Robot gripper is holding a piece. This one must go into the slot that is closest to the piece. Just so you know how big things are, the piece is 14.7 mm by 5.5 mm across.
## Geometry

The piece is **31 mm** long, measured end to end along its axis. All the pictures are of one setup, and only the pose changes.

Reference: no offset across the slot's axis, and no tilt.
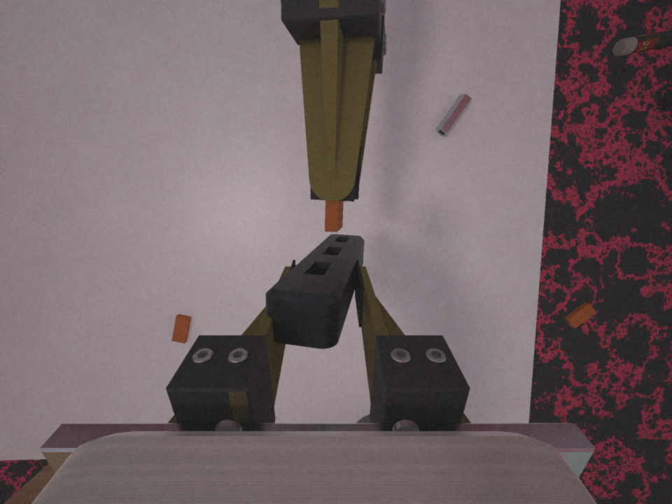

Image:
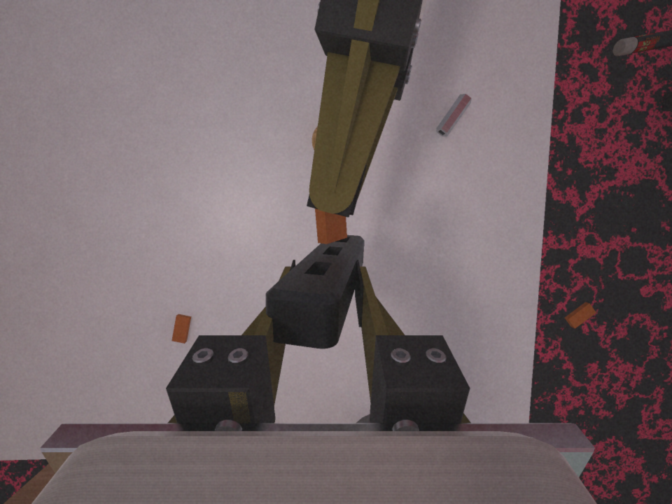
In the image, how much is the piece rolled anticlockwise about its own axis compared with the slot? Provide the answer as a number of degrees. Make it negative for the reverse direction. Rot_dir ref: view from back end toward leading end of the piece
-28
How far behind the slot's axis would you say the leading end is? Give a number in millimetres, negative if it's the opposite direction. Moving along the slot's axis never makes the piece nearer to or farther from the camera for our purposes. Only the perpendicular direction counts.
0.4
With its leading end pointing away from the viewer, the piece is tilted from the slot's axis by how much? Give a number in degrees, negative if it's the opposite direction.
0
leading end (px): (332, 240)

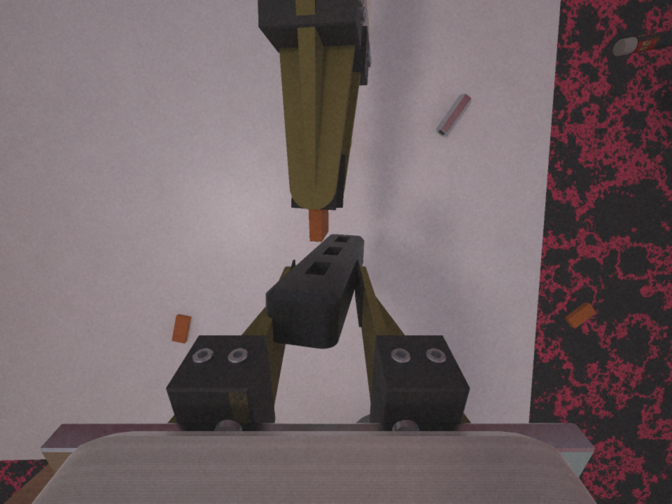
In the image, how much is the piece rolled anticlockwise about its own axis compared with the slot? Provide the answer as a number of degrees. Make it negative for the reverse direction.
0
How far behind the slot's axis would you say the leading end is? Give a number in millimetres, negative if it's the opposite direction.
1.3
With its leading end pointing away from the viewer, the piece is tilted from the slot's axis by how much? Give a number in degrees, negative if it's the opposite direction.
8
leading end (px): (319, 236)
